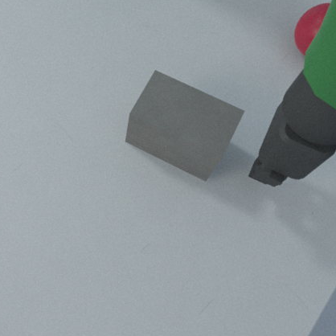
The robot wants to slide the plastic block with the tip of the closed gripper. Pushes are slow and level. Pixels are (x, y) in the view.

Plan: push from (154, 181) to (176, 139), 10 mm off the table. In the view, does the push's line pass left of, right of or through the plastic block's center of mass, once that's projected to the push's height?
Through it

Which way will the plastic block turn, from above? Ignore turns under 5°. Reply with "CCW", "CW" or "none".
none
